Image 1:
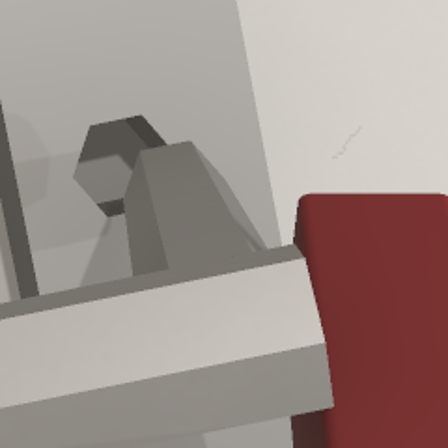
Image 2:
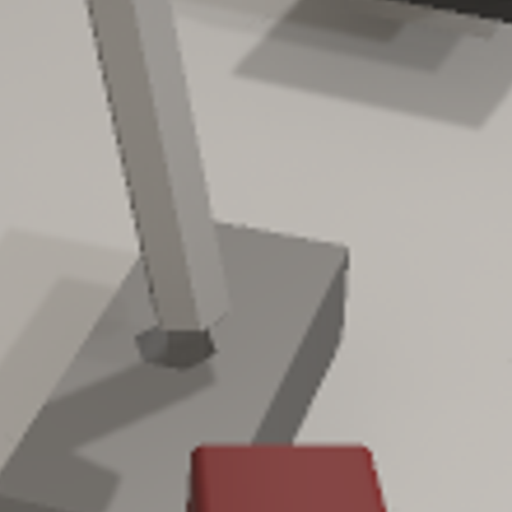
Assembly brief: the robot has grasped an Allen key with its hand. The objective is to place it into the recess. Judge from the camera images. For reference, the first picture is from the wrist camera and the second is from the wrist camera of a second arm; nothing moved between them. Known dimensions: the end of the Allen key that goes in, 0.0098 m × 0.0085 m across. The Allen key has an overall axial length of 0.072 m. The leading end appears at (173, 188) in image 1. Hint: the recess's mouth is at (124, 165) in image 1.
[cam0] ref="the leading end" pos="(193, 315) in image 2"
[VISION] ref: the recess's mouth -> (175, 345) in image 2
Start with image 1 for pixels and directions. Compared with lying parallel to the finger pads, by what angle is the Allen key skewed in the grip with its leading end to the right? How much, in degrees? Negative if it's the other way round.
0
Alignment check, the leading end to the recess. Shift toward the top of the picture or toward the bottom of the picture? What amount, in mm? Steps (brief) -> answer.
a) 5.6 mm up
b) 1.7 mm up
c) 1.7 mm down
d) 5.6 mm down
Leading end at (173, 188), recess at (124, 165)
Gap along the axis ≈ 6.7 mm
Pushed straight in, it lands at (157, 183)
Its miss has a component of 17.6 px toward the bottom of the picture
Scale that way ≈ 10.15 px/mm
Offset = 17.6 / 10.15 = 1.7 mm
So: b
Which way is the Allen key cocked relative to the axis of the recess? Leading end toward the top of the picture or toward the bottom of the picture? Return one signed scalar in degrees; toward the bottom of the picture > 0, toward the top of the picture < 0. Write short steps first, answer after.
Leading end at (173, 188)
50 mm back along its center line: (208, 285)
If it were straight, that would be at (356, 249)
The difference has a component of 34.9 px toward the bottom of the picture
At about 15.01 px/mm, that's 34.9 / 15.01 = 2.3 mm
Its back end leans asin(2.3 / 50) = 3° that way, so its leading end points toward the top of the picture
So: -3
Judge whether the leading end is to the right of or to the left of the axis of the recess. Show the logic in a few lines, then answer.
Leading end at (173, 188), recess at (124, 165)
Gap along the axis ≈ 6.7 mm
Pushed straight in, it lands at (157, 183)
Its miss has a component of 32.4 px to the right
Scale that way ≈ 9.91 px/mm
Offset = 32.4 / 9.91 = 3.3 mm
So: Right
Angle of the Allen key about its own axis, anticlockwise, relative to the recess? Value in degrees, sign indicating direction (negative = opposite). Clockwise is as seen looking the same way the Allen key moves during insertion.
1
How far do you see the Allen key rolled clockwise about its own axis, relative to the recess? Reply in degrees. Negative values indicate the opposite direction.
-1
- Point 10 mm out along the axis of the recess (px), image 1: (148, 173)
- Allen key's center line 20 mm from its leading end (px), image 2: (162, 167)
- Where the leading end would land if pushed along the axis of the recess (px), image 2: (191, 360)
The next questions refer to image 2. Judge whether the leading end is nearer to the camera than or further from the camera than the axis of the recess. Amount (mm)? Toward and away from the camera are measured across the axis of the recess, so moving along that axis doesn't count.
3.1 mm nearer
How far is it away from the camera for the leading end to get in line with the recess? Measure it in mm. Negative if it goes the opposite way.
3.1
